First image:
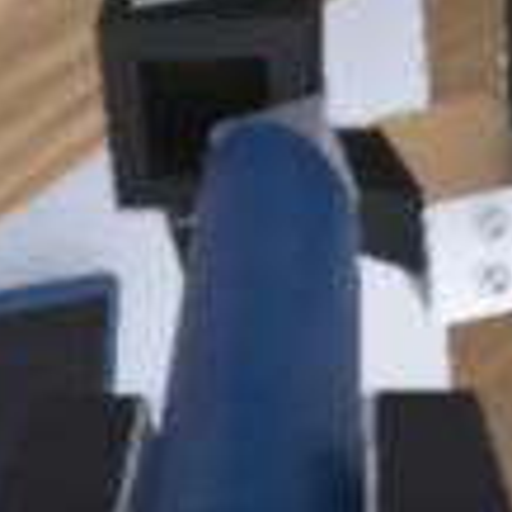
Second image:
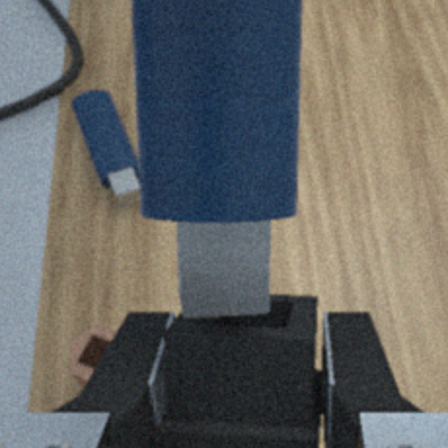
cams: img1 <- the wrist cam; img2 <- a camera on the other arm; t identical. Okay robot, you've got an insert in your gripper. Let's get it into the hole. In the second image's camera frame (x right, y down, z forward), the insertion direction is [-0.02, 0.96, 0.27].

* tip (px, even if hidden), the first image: (285, 158)
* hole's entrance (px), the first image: (206, 118)
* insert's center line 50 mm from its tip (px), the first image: (264, 447)
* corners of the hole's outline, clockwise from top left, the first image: (137, 59), (267, 57), (273, 175), (148, 177)
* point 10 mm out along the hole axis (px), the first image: (199, 160)
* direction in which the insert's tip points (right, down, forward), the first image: [0.01, -0.56, 0.83]
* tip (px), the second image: (221, 303)
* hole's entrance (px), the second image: (248, 312)
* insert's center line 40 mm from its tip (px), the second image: (218, 14)
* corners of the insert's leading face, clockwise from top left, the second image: (180, 293), (253, 290), (266, 313), (184, 317)
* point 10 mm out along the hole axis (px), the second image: (249, 253)
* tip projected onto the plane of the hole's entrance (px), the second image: (221, 329)
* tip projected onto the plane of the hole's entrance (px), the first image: (287, 141)
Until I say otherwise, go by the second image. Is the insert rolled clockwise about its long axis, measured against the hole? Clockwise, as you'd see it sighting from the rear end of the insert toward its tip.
no
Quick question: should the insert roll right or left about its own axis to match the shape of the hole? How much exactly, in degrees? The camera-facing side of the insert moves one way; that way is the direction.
left, 17°
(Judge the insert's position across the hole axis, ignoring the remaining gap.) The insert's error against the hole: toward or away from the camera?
Toward
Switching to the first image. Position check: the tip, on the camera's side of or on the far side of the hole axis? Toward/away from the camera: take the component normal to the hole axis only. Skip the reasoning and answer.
far side
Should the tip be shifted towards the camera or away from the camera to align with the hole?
towards
